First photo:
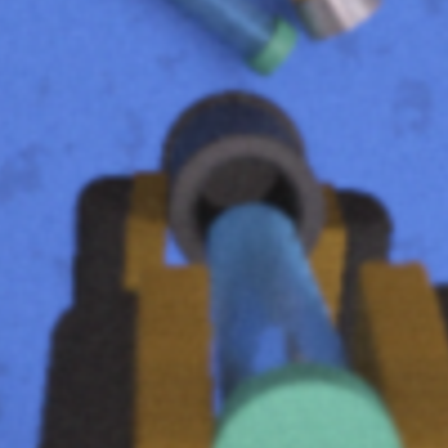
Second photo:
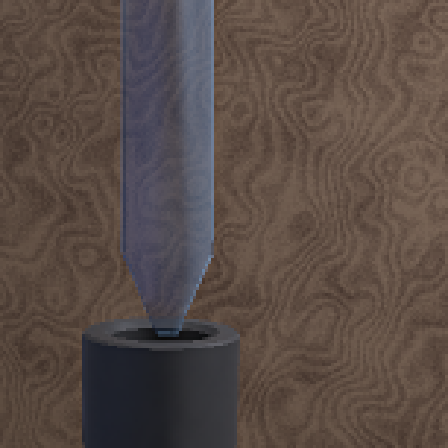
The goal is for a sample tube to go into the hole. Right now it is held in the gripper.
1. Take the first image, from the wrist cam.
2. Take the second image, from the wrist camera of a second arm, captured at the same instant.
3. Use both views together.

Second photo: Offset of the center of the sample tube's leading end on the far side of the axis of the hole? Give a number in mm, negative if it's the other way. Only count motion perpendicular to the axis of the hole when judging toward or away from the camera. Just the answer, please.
-2.8
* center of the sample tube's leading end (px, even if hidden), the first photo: [248, 234]
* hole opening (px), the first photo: [246, 212]
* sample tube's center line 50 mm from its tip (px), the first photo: [271, 328]
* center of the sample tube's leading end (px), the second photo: [166, 333]
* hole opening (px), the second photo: [161, 330]
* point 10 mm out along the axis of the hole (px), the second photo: [162, 254]
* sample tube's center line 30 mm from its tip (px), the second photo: [167, 96]
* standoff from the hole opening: 0.2 mm
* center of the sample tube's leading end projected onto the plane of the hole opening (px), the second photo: [166, 334]
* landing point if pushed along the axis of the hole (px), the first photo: [248, 233]
